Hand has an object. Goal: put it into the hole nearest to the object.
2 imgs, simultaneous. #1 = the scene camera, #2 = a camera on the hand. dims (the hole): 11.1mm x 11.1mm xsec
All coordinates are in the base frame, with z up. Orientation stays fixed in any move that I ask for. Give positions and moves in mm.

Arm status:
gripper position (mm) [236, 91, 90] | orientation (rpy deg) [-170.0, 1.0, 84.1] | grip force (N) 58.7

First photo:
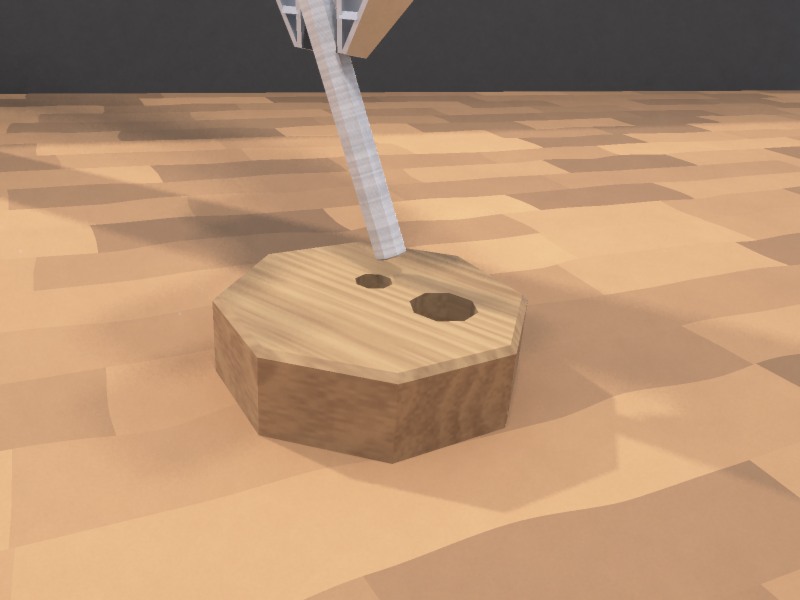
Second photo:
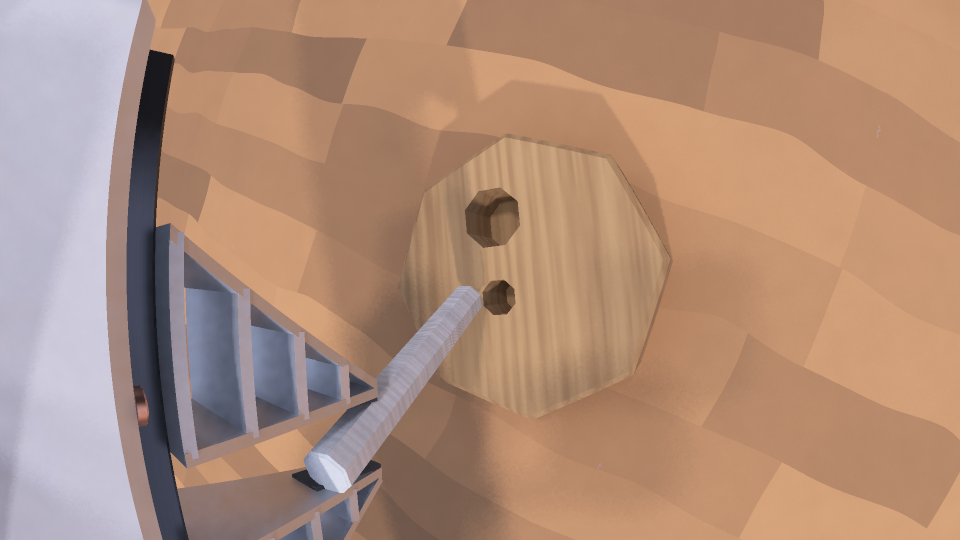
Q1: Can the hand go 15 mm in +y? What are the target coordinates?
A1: [236, 106, 90]

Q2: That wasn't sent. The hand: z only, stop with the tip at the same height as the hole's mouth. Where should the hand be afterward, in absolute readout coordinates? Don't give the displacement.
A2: [236, 91, 84]
